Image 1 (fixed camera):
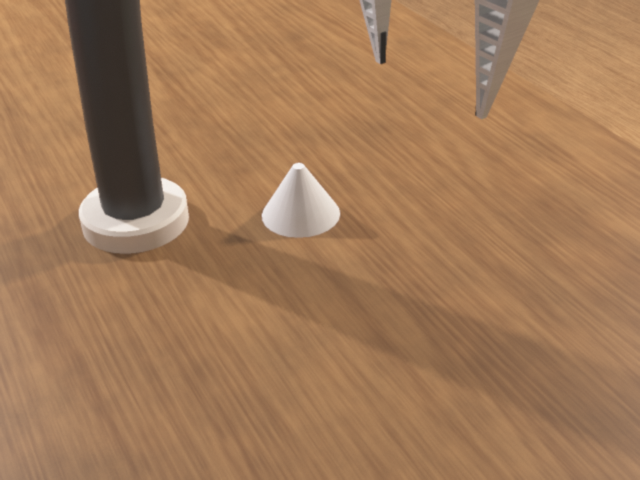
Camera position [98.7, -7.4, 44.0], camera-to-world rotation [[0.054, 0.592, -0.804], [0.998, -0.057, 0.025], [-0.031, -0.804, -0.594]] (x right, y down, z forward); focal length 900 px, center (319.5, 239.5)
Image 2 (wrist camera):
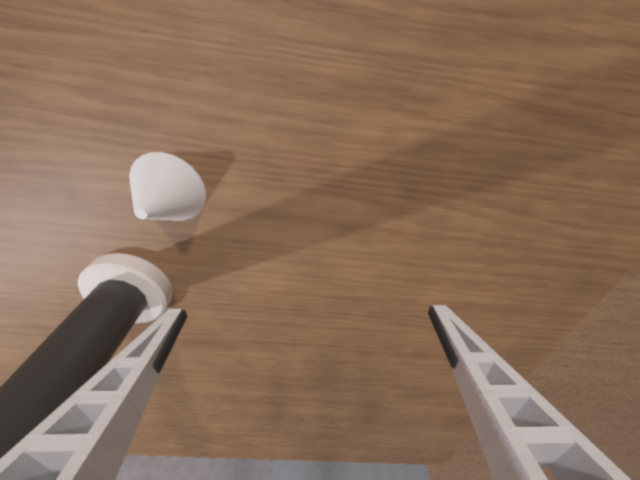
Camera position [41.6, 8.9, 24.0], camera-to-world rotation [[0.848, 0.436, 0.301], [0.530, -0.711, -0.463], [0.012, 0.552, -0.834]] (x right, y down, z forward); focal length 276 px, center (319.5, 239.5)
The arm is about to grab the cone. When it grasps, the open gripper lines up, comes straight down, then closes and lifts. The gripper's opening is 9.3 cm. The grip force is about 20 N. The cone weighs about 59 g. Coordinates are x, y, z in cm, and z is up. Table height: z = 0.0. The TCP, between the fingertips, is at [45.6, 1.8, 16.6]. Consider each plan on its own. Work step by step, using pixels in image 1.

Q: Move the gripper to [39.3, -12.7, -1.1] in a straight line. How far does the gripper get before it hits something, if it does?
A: Path of the gripper's tip: [428, 87] to [233, 256]
Height above the table: 16.6 cm to -1.1 cm
After 22.3 cm, a finger hits the table at [273, 277].
Answer: About 22.3 cm

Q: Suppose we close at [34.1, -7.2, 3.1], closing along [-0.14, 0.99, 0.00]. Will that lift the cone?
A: Open fingertips: [241, 183] and [349, 168]
Their height above the table: 3.1 cm
Way in: clear.
The fingers overlap it by 0.7 cm from their tips.
They meet a corner or a slope.
That's too steep for friction to hold.
Answer: No.
